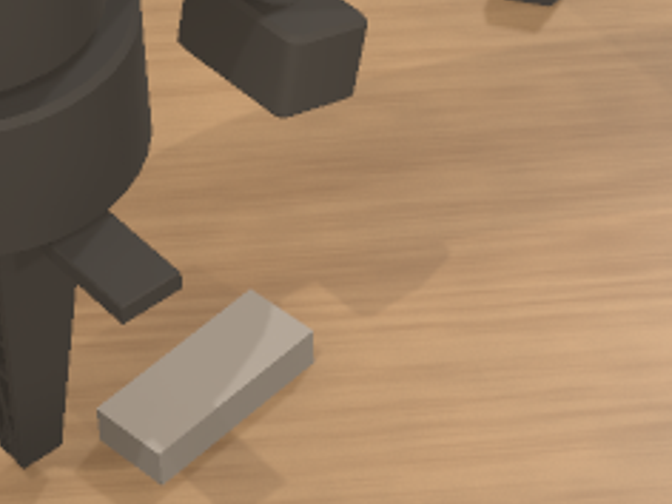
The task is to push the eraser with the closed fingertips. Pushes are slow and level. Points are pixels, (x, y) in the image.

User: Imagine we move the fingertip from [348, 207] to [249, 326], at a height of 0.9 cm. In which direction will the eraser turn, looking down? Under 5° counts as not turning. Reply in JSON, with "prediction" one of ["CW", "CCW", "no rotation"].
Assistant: {"prediction": "no rotation"}
